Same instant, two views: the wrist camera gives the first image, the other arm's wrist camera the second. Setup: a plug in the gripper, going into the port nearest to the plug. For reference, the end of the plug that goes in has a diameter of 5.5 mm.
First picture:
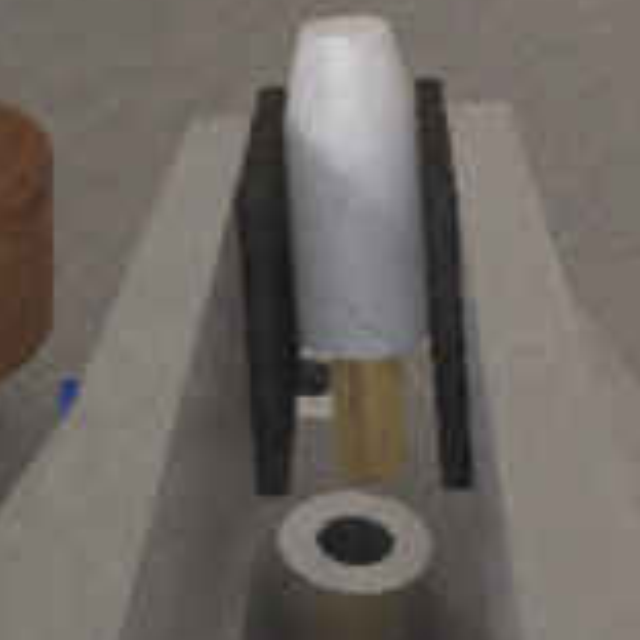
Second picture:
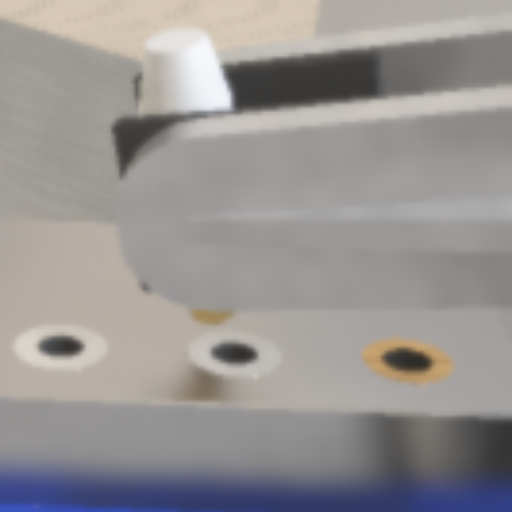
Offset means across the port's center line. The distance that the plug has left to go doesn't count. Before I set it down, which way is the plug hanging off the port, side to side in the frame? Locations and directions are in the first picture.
Right
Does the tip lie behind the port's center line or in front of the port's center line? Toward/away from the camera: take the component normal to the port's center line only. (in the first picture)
behind
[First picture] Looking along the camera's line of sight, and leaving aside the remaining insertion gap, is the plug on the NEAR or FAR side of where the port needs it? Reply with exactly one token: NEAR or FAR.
FAR
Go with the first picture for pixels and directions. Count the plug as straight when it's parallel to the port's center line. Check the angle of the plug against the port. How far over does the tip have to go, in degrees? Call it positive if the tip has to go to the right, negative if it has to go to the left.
-7°
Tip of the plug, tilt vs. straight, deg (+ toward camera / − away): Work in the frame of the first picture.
11°
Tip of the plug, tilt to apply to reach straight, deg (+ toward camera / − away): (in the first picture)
-11°
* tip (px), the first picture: (373, 471)
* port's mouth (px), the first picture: (355, 540)
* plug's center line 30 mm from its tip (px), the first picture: (348, 85)
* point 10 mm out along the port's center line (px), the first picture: (361, 427)
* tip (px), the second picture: (214, 317)
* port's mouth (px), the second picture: (234, 353)
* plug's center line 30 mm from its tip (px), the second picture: (181, 80)
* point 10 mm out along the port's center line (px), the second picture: (242, 279)
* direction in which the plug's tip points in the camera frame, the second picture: [0.18, 0.75, 0.63]
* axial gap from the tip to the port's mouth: 0.0040 m
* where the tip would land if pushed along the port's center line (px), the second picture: (211, 346)
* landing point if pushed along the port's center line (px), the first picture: (370, 516)
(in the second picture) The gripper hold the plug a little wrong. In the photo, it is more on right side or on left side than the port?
Left side
